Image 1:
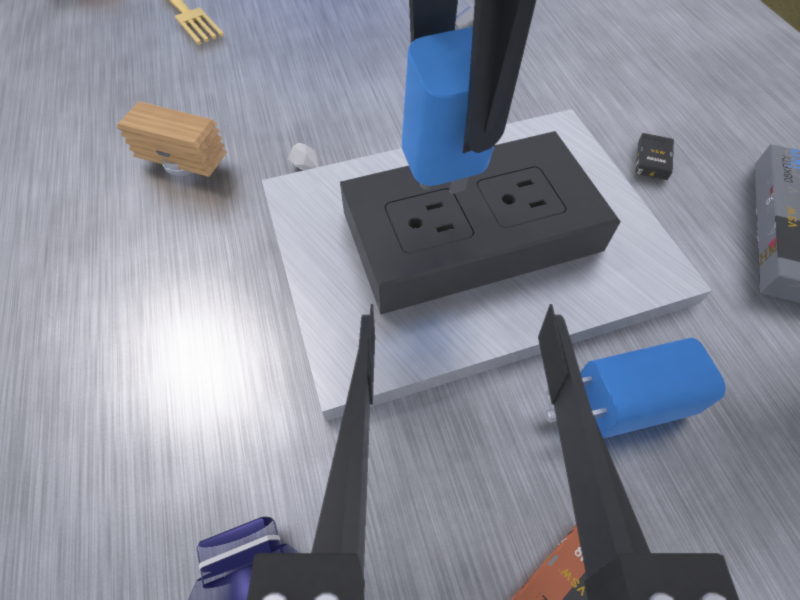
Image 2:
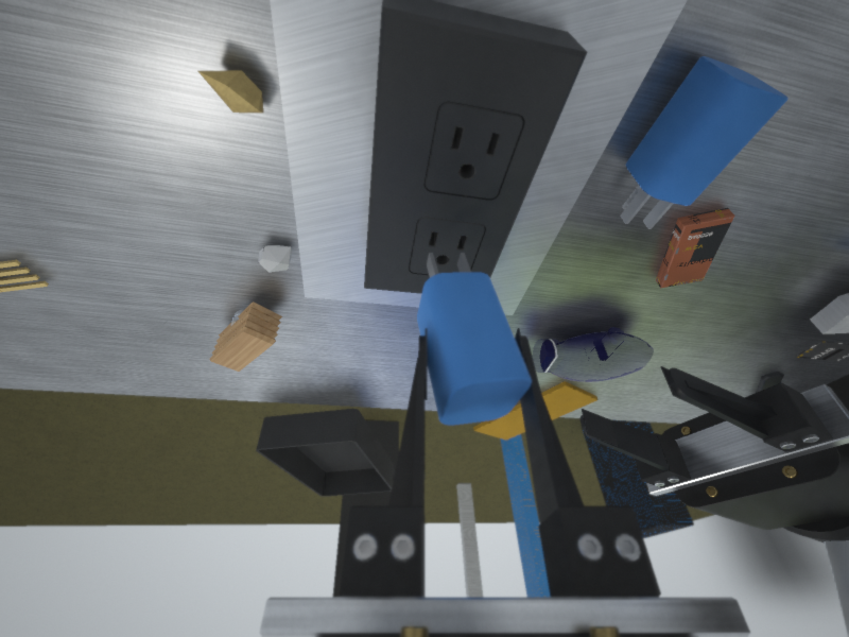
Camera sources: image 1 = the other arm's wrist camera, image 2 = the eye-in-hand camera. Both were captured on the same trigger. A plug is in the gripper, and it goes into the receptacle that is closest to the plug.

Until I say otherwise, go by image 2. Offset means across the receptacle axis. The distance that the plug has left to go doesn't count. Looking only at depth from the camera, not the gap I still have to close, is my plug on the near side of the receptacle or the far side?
It's on the near side.

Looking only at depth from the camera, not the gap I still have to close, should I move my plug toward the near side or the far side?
Toward the far side.

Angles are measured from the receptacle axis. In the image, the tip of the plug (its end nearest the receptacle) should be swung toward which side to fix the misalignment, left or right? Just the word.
right

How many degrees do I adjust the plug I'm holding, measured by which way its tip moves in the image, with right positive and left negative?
8°

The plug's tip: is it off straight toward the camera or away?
Toward, by 3°.
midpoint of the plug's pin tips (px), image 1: (439, 181)
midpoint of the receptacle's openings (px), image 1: (428, 219)
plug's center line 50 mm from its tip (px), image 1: (457, 85)
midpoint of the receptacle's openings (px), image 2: (445, 250)
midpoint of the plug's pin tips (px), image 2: (442, 267)
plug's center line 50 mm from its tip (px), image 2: (475, 375)
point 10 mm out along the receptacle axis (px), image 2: (447, 265)
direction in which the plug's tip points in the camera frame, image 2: [-0.19, -0.79, 0.58]
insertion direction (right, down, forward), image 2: [-0.04, -0.78, 0.62]
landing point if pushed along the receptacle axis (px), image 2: (439, 240)
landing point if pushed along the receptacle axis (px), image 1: (436, 210)

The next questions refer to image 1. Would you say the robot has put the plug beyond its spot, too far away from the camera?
Yes

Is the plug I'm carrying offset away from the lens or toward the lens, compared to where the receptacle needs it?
It's offset away from the lens.
